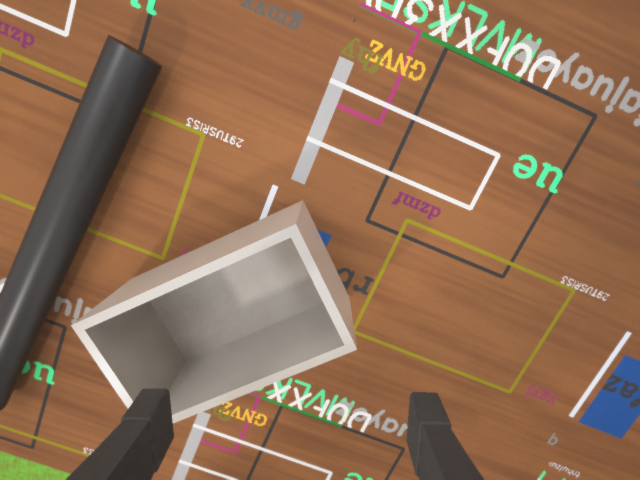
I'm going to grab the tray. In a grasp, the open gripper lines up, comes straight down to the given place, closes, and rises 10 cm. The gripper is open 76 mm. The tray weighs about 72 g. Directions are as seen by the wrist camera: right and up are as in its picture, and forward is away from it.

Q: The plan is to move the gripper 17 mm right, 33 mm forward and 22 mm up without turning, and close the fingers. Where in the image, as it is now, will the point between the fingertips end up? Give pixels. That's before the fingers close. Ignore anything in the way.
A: (337, 325)

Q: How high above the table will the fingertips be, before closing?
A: 54 mm

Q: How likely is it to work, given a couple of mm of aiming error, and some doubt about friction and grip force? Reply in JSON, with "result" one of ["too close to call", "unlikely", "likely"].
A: {"result": "too close to call"}

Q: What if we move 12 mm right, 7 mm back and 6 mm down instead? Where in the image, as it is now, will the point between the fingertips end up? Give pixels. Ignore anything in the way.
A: (325, 445)

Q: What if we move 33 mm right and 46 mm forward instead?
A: (373, 369)

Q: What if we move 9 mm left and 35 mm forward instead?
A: (275, 377)

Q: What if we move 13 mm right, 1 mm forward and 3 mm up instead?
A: (330, 405)

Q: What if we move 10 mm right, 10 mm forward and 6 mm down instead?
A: (320, 419)
